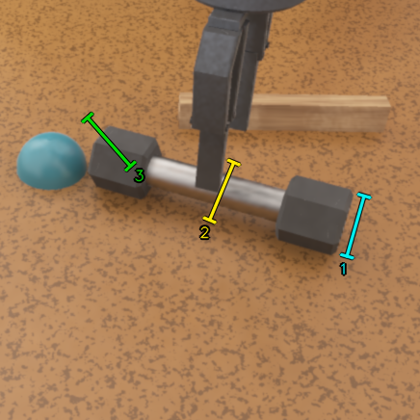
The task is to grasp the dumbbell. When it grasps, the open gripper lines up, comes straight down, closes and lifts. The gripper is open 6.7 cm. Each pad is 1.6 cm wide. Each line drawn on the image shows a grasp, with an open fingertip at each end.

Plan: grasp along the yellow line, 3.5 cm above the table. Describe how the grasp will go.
The fingers miss it, and close on air.
